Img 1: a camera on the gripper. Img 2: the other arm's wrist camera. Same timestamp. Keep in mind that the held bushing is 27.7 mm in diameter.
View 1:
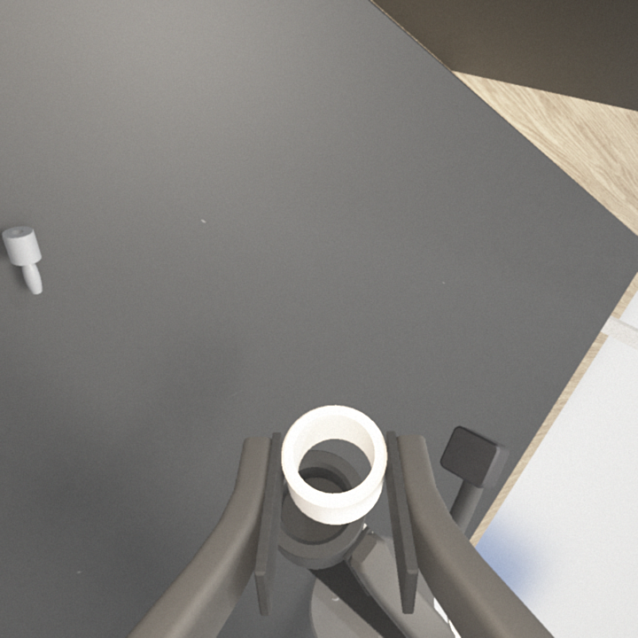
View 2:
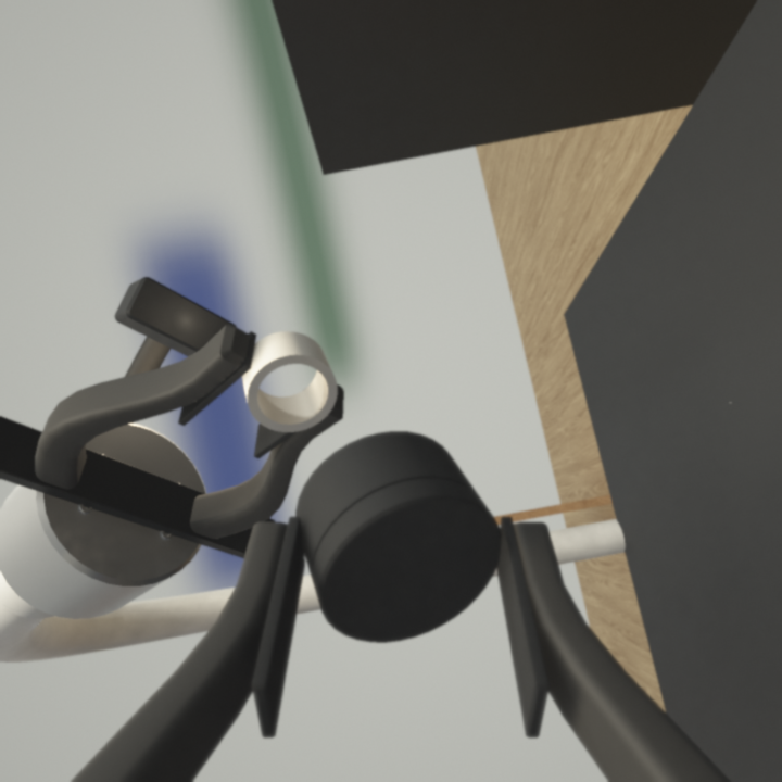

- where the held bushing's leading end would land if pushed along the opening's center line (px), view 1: [335, 517]
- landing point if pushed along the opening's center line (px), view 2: [338, 509]
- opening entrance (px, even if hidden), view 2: [379, 501]

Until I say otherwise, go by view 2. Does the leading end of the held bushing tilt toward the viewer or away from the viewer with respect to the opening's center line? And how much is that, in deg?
0.5° away

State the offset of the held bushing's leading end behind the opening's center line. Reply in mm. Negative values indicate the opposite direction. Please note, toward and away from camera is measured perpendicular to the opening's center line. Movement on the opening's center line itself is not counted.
-3.4

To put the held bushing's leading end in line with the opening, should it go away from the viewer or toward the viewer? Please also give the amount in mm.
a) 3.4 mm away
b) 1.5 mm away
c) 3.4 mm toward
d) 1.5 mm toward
a
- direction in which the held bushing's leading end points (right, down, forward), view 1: [0.03, 0.58, 0.81]
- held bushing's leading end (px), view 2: [293, 394]
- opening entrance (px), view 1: [314, 501]
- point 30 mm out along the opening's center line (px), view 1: [310, 478]
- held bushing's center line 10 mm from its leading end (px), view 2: [288, 378]
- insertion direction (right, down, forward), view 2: [0.33, 0.49, -0.81]
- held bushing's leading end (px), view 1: [334, 474]
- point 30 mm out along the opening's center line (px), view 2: [346, 434]
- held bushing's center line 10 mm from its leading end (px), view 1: [334, 461]

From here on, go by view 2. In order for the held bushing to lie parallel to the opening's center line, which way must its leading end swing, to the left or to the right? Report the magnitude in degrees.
2.0° right
